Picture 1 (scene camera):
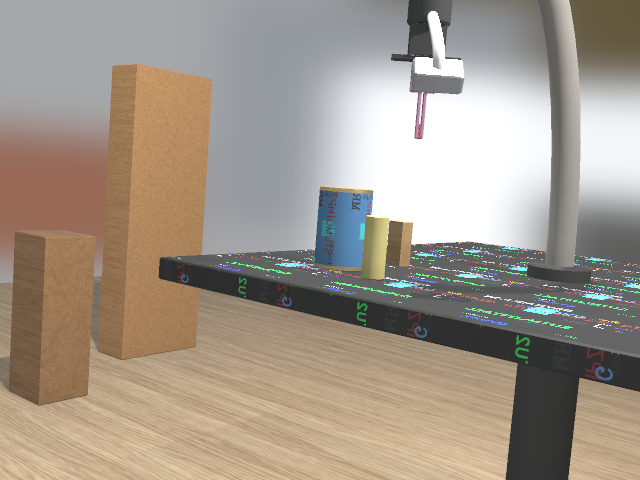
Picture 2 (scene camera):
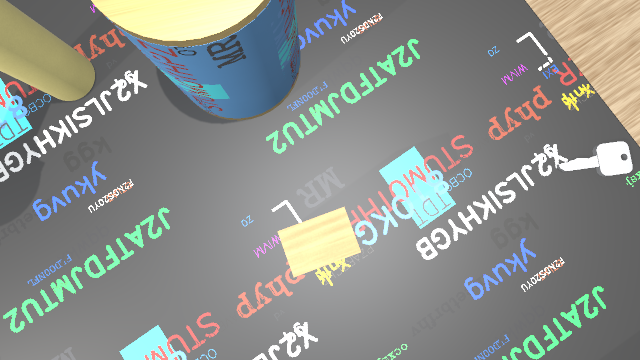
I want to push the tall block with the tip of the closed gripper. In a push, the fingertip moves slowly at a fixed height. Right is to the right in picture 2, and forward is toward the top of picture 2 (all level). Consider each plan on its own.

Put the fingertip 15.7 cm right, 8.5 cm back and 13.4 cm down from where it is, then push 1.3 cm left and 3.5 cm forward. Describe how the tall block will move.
It starts to tip over.

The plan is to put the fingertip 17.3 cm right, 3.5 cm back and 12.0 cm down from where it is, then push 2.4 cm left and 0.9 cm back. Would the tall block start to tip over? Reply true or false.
true
